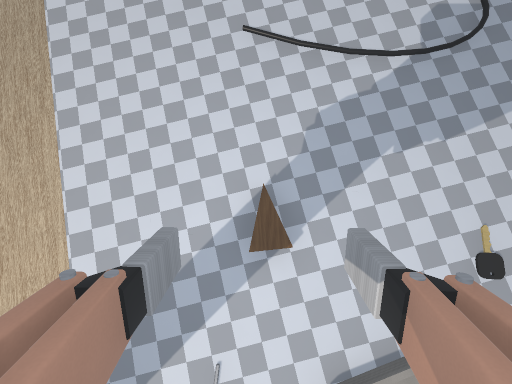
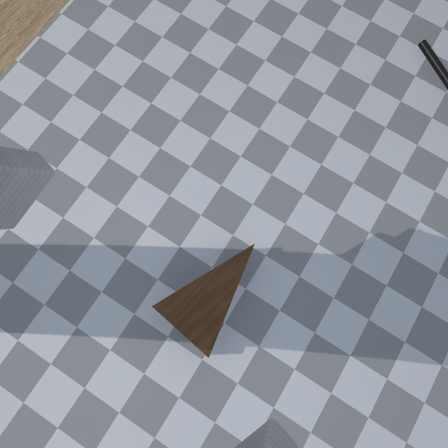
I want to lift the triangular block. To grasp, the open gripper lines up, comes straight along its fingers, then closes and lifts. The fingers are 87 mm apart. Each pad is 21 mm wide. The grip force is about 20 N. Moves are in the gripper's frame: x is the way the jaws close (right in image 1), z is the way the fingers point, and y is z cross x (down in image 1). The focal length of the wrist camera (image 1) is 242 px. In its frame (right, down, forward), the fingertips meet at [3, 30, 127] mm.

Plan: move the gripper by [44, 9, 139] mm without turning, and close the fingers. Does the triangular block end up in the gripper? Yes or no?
No
